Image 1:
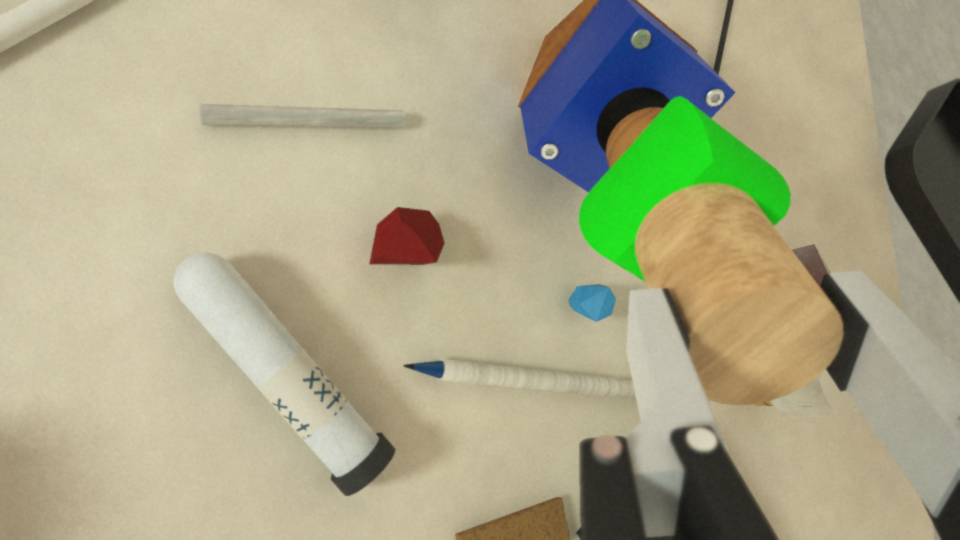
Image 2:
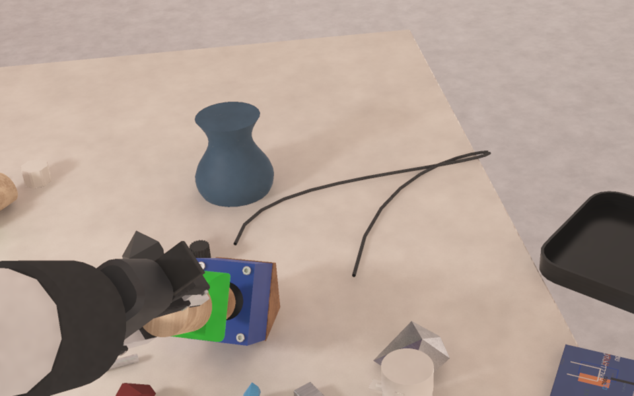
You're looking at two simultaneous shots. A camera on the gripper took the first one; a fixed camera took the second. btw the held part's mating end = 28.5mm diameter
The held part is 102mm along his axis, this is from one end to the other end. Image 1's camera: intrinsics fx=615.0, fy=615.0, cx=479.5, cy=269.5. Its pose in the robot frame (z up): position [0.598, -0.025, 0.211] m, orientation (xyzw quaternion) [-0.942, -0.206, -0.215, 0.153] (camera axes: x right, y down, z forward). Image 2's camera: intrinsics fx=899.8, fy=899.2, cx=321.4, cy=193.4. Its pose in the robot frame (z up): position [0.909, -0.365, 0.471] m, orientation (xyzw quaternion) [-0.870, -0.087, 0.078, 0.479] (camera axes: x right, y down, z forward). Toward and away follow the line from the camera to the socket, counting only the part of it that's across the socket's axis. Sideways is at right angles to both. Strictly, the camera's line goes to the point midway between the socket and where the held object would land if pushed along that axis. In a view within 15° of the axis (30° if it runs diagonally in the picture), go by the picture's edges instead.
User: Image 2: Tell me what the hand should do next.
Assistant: It's lined up and straight, so push it straight in.
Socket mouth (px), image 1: [635, 126]
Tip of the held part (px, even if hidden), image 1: [646, 145]
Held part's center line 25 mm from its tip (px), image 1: [665, 179]
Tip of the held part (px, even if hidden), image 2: [217, 301]
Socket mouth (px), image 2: [224, 300]
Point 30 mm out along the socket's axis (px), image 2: [211, 302]
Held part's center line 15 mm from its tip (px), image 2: [210, 302]
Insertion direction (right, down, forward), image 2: [0.21, 0.07, 0.97]
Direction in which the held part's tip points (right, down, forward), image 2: [0.21, 0.07, 0.97]
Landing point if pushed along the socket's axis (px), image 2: [224, 300]
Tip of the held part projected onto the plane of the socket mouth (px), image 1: [635, 126]
